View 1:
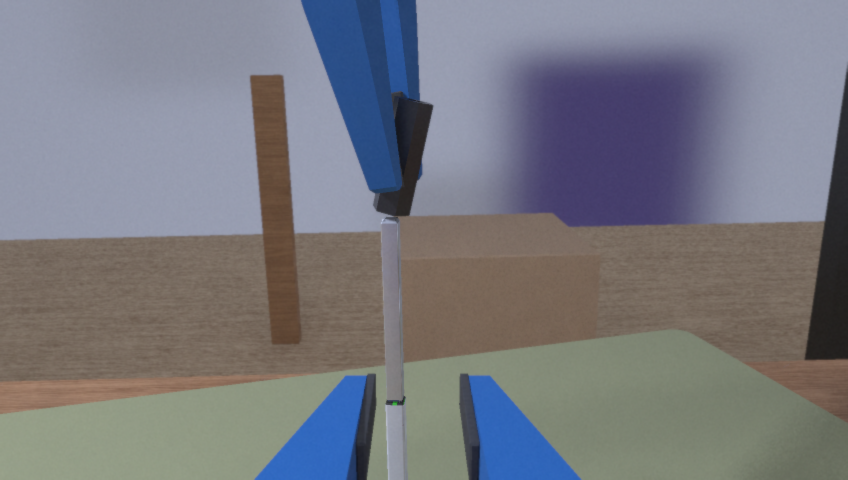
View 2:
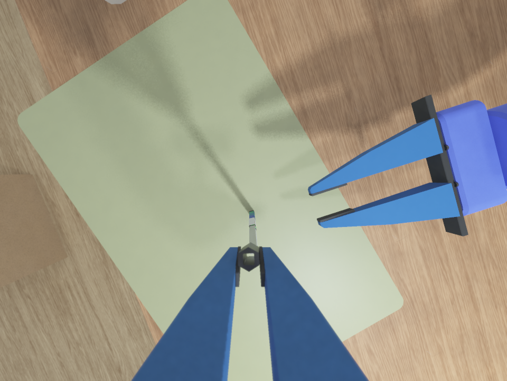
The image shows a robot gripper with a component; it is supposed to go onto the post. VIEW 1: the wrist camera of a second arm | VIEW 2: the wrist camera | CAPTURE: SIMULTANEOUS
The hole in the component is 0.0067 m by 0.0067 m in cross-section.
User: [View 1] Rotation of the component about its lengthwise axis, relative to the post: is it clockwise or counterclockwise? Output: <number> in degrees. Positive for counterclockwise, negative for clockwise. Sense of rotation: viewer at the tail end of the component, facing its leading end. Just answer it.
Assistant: -10.2
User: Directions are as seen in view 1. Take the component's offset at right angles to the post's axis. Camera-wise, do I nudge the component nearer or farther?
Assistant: nearer
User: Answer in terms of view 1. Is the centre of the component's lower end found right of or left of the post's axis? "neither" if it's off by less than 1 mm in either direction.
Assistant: neither
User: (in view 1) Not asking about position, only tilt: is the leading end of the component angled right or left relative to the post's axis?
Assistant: left
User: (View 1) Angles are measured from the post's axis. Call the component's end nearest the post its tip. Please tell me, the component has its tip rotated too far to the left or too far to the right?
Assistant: Too far to the left.
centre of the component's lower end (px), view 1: (390, 211)
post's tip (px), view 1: (390, 218)
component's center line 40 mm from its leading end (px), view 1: (413, 103)
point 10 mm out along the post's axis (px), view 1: (389, 191)
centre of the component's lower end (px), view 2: (250, 251)
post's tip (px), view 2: (253, 250)
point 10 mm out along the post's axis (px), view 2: (253, 254)
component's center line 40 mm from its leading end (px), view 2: (248, 259)
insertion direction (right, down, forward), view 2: [0.00, -0.09, 1.00]
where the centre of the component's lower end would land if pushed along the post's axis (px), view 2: (250, 250)
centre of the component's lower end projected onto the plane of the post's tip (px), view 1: (391, 216)
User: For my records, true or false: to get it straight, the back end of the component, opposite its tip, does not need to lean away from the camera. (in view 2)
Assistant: False
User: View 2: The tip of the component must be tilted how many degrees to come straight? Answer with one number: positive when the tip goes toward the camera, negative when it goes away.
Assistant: +13.3°
